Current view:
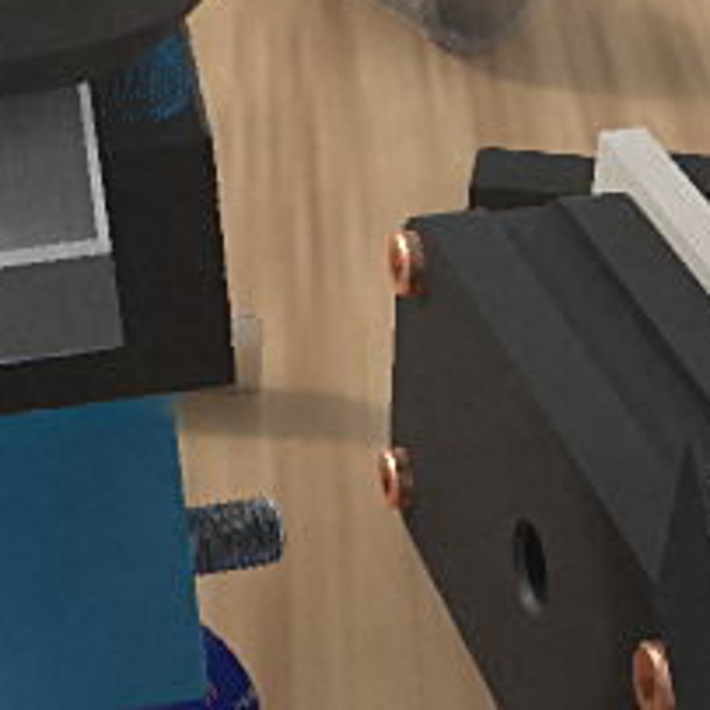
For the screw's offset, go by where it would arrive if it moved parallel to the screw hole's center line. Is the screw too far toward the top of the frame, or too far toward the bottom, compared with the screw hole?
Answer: Too far toward the top
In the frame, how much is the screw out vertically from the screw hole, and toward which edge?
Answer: 6.6 mm, toward the top edge
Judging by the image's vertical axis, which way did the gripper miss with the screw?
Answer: Up
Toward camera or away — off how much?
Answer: 5.5 mm toward the camera.
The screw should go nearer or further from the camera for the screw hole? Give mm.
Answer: Further, 5.5 mm.
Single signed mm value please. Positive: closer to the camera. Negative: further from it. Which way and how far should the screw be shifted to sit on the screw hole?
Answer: -5.5
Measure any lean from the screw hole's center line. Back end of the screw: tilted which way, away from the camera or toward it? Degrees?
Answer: Toward the camera, 11°
